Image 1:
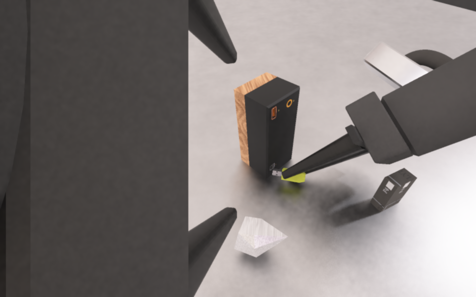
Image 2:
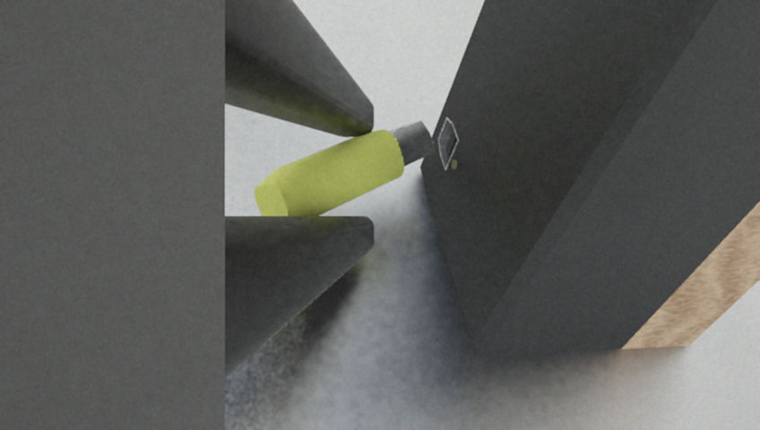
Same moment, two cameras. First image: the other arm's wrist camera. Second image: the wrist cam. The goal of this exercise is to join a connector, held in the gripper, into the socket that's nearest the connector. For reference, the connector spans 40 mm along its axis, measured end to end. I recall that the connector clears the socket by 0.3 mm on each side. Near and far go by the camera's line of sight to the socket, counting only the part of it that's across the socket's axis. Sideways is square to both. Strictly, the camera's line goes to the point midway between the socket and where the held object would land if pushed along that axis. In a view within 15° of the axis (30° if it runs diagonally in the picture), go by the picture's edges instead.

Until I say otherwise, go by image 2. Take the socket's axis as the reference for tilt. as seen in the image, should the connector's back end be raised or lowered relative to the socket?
it should be raised.

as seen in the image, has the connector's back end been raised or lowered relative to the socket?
it's been lowered.
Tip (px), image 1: x=272, y=172

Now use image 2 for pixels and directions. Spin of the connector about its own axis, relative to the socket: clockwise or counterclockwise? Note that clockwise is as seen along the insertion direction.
Clockwise

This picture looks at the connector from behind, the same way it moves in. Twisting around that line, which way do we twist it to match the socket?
Counterclockwise.
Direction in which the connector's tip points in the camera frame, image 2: [0.72, -0.37, 0.59]
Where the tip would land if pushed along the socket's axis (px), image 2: x=439, y=139
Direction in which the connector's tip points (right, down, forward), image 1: [-0.95, -0.14, 0.30]
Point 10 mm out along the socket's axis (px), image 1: x=277, y=171
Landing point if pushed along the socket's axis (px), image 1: x=270, y=169
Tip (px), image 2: x=419, y=138
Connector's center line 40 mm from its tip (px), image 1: x=305, y=177
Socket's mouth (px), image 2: x=447, y=141

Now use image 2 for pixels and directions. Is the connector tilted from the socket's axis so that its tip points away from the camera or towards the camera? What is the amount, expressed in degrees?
Away, 25°

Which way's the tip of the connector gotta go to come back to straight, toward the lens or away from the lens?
Toward
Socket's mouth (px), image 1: x=272, y=167
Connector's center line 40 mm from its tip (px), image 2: x=271, y=203
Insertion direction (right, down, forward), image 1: [-0.66, -0.49, 0.57]

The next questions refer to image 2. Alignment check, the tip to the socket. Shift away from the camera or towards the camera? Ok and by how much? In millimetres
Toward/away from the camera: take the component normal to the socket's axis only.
Towards, 4.5 mm

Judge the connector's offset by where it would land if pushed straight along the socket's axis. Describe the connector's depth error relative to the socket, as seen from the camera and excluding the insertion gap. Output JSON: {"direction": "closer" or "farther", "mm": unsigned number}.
{"direction": "farther", "mm": 4.5}
